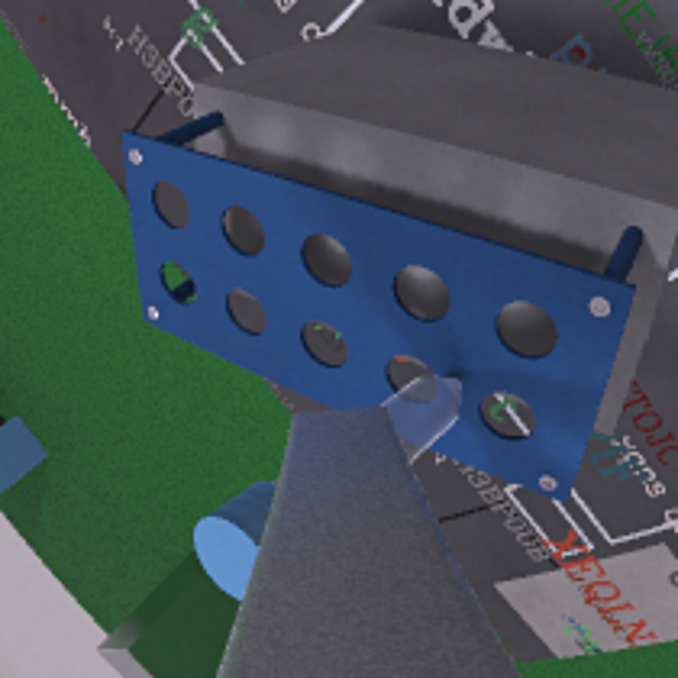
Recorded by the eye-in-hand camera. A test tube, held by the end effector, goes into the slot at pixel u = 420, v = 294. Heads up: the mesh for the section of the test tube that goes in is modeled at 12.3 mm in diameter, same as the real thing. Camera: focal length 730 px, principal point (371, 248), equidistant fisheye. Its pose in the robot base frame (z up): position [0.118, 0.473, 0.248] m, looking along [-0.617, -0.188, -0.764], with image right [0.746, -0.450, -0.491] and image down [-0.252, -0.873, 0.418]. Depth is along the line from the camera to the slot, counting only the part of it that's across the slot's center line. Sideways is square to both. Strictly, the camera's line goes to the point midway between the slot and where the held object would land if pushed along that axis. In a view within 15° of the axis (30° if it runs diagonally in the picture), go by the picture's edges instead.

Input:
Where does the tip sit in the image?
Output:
(455, 384)
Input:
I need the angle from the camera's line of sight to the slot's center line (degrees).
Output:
40°
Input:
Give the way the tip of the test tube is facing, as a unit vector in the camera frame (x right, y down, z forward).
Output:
[0.53, -0.21, 0.82]
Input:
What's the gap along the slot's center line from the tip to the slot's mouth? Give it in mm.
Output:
1.3 mm
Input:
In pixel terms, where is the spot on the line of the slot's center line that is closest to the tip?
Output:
(418, 297)
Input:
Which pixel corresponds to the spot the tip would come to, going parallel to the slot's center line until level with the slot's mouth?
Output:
(457, 380)
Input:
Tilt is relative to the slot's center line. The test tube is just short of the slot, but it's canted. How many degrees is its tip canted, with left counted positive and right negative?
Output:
-9°
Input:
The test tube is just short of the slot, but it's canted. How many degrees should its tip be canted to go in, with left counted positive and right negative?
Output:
+9°
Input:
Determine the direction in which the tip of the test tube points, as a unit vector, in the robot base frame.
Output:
[-0.06, -0.21, -0.98]
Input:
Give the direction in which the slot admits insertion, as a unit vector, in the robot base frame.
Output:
[0.00, 0.00, -1.00]
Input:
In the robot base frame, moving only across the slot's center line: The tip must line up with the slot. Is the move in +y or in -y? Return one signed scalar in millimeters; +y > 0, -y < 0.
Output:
+21.7
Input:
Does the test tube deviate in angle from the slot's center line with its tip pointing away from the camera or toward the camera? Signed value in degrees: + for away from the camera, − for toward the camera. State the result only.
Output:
+9
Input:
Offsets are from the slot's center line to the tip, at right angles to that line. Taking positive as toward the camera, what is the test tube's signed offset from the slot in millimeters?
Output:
-12.4 mm
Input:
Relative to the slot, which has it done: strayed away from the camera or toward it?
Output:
away
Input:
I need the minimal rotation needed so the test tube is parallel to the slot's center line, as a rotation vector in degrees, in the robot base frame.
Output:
[12, -3, 0]
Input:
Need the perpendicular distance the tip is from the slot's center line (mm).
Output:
21.7 mm
